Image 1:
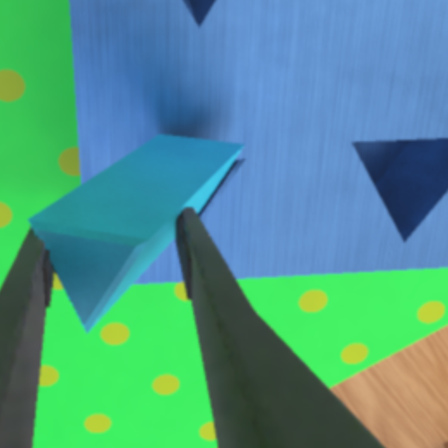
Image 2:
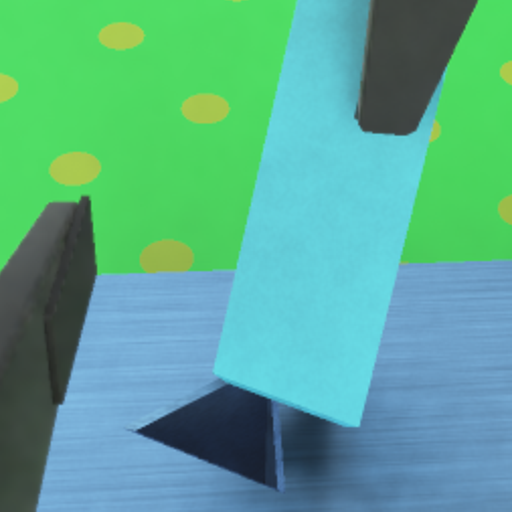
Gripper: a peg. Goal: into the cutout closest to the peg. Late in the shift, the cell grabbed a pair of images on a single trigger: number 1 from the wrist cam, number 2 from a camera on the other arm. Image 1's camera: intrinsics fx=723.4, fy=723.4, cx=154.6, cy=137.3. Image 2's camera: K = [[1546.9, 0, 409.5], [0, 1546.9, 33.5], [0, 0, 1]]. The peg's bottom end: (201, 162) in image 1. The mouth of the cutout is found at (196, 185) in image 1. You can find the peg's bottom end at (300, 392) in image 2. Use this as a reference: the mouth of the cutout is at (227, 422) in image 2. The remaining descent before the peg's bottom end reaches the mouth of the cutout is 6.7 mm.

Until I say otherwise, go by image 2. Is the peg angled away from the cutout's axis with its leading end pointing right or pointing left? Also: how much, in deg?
left, 11°
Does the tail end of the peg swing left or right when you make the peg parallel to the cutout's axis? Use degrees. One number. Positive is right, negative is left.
-11
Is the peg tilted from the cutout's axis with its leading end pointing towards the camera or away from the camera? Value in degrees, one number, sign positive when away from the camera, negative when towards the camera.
-26
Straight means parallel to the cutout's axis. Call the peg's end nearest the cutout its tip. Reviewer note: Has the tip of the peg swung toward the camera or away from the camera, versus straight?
The tip has swung 26° toward the camera.
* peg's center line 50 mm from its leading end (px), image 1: (133, 223)
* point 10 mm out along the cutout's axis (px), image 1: (200, 203)
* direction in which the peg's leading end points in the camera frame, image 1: [0.35, -0.23, 0.91]
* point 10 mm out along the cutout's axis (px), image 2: (227, 379)
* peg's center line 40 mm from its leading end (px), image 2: (358, 150)
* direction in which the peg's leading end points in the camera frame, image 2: [-0.23, 0.96, 0.16]
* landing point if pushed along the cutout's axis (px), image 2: (299, 420)
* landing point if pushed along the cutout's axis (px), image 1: (198, 151)
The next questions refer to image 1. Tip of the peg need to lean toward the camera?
Yes
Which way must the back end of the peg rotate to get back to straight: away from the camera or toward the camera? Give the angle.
Away from the camera, 19°
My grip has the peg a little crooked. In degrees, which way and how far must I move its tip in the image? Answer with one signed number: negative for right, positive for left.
21°
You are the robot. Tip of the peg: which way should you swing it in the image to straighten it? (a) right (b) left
b
